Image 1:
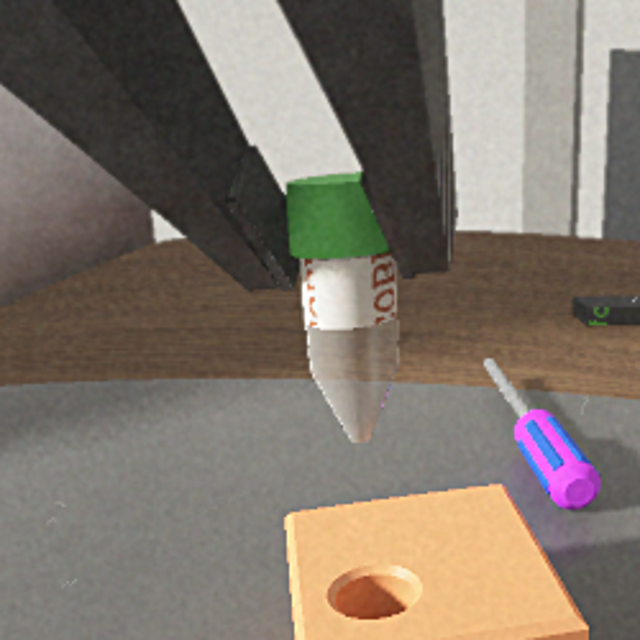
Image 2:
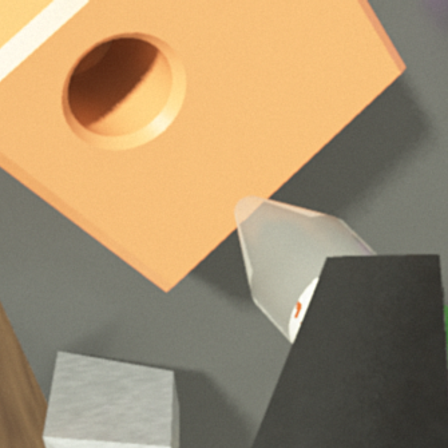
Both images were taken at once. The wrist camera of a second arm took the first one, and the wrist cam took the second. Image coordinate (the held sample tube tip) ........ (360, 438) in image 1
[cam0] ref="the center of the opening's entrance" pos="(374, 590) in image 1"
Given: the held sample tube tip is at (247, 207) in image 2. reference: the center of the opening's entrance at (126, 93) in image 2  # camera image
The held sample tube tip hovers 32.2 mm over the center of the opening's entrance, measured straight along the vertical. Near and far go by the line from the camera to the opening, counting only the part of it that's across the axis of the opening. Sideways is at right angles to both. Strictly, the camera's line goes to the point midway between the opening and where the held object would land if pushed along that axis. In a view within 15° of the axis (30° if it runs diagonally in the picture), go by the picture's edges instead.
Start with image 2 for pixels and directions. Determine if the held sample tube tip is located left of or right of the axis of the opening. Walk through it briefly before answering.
Tip at (247, 207), opening at (126, 93)
Gap along the axis ≈ 32.2 mm
Pushed straight in, it lands at (132, 89)
Its miss has a component of 7.3 px right
Scale that way ≈ 6.83 px/mm
Offset = 7.3 / 6.83 = 1.1 mm
Answer: Right
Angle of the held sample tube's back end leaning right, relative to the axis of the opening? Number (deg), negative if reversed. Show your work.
Tip at (247, 207)
10 mm back along its center line: (288, 249)
If it were straight, that would be at (288, 249)
The difference has a component of 0.0 px left
At about 7.82 px/mm, that's 0.0 / 7.82 = 0.0 mm
Its back end leans asin(0.0 / 10) = 0° that way
Answer: 0
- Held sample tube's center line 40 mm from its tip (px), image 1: (345, 214)
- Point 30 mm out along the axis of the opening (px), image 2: (231, 203)
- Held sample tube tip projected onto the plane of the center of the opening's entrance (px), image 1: (375, 587)
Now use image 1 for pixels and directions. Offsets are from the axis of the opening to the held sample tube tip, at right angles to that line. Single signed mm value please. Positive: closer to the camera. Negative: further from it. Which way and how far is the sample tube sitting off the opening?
-1.1
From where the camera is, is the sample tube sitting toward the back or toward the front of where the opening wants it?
back
